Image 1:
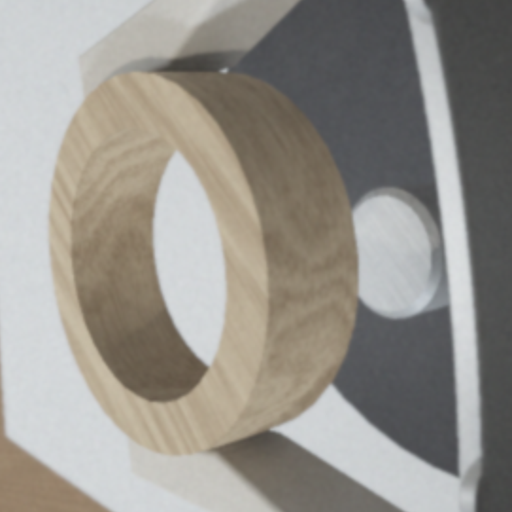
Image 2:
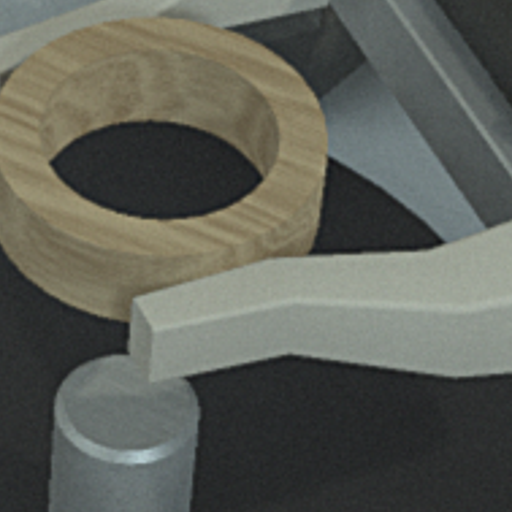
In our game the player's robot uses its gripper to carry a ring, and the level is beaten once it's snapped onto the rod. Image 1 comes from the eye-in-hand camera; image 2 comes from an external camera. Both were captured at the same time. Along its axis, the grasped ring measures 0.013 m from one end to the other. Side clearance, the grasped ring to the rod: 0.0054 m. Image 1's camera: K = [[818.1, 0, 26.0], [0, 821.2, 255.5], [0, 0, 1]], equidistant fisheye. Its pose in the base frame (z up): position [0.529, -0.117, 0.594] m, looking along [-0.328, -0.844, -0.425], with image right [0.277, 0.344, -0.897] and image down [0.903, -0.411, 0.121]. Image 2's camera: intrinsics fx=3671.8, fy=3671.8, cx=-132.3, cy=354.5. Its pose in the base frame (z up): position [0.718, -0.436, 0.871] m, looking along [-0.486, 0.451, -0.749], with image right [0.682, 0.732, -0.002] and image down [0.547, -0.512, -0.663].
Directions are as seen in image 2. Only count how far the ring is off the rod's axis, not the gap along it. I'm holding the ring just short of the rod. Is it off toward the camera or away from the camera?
It's off away from the camera.
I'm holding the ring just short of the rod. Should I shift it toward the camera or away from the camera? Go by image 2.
I should shift it toward the camera.
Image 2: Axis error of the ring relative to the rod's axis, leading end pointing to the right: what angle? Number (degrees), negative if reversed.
0.0
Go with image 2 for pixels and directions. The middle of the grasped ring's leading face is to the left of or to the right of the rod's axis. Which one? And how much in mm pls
right, 1.3 mm
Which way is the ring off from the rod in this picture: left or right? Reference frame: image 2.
right
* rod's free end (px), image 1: [385, 254]
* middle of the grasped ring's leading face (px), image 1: [226, 253]
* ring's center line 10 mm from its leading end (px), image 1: [157, 264]
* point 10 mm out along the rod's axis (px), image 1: [341, 262]
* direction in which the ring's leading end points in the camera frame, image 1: [0.90, -0.12, 0.42]
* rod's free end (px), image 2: [127, 402]
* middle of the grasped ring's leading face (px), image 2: [153, 203]
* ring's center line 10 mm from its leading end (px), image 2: [158, 148]
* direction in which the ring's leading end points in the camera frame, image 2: [0.00, 0.66, 0.75]
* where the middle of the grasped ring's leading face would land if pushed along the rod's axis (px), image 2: [139, 374]
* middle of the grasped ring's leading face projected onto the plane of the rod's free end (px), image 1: [400, 225]
